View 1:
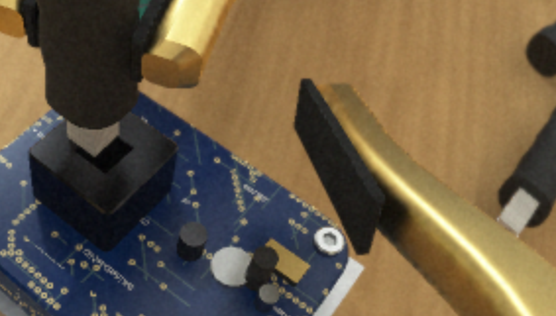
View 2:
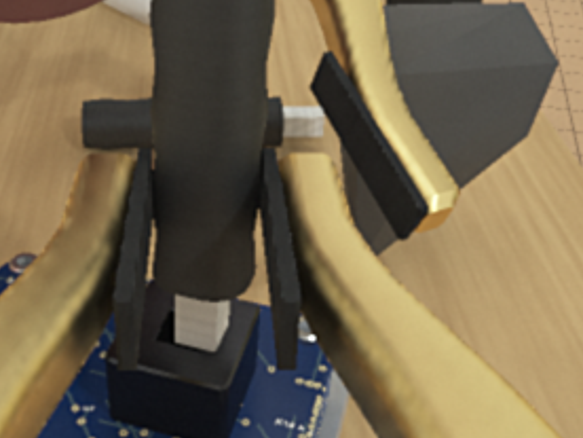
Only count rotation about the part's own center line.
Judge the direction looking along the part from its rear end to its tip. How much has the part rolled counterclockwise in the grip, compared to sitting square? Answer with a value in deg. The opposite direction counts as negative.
-18
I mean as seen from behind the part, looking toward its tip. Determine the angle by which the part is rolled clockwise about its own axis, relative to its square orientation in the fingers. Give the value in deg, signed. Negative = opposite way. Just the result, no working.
18
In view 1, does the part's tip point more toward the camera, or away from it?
away
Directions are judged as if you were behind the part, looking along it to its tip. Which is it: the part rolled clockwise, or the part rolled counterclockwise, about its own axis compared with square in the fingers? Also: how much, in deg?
clockwise, 18°
